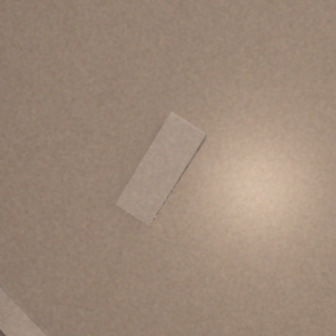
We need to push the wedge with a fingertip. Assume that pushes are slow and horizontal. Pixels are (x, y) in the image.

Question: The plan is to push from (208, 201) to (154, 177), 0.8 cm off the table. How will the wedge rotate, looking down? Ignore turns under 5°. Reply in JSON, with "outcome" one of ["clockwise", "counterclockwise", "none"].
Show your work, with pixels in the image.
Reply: In the image, it goes mostly left.
The center of mass is at (168, 158).
The push's line passes below the center of mass.
Pushing left, below the center of mass, turns it clockwise.
Answer: {"outcome": "clockwise"}
